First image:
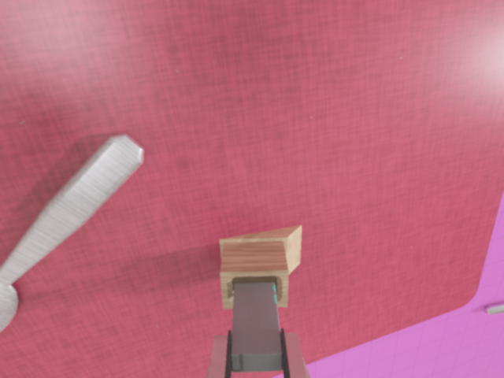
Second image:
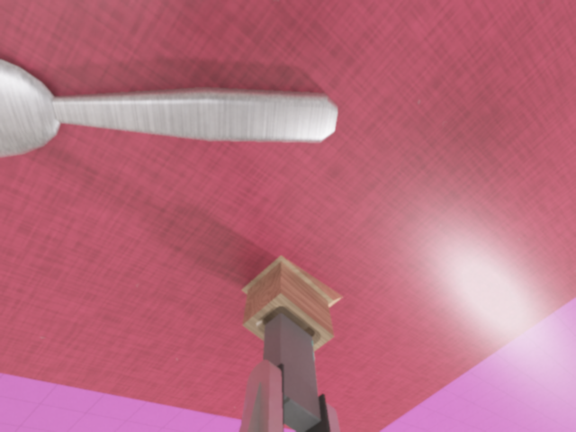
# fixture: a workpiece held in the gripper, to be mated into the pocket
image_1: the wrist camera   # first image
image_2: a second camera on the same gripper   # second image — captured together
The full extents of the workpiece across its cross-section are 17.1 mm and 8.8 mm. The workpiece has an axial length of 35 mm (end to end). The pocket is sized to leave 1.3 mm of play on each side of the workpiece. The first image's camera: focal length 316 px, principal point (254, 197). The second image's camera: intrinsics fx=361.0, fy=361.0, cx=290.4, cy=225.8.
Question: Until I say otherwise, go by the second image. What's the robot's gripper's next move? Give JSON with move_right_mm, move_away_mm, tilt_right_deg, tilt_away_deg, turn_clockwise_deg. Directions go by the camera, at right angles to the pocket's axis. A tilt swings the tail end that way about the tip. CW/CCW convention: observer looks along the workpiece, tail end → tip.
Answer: {"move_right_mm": 0.0, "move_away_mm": 0.0, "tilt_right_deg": 0, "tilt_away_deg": 0, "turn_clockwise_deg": 0}
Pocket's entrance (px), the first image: (254, 290)
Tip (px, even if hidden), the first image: (254, 290)
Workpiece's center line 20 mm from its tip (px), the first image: (255, 327)
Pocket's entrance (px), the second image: (288, 330)
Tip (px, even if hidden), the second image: (288, 331)
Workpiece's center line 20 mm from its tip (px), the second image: (289, 373)
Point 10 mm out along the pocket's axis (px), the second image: (289, 350)
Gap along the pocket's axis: 0.0002 m
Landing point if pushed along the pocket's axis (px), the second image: (288, 330)
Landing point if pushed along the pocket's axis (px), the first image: (254, 290)
